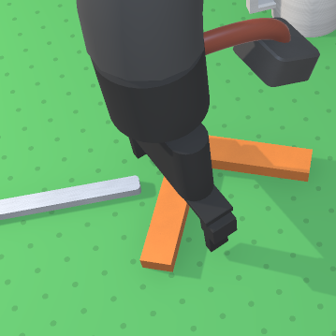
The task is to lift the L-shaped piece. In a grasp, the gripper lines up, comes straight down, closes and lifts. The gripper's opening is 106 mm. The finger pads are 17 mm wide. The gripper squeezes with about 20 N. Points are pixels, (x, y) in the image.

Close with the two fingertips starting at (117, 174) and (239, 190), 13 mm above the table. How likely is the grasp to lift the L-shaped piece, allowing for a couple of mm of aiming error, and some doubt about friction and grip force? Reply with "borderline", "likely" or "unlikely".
borderline
